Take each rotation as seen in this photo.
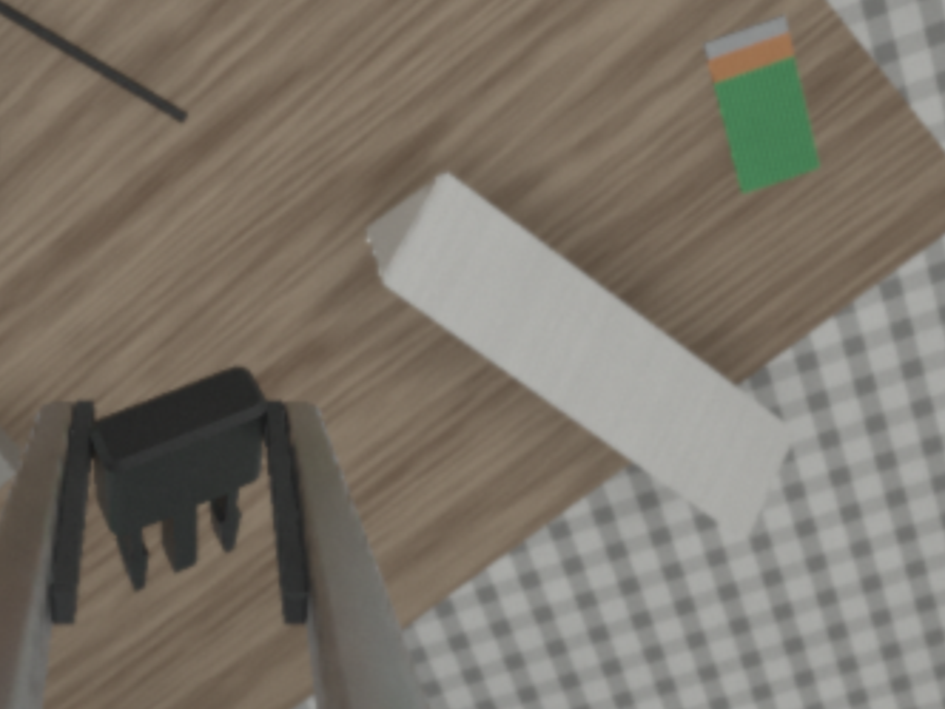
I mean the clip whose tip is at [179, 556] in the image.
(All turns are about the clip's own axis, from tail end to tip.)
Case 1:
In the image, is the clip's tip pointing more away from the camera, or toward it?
away
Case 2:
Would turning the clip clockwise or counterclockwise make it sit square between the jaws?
clockwise
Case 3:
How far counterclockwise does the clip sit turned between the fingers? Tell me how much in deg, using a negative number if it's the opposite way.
24
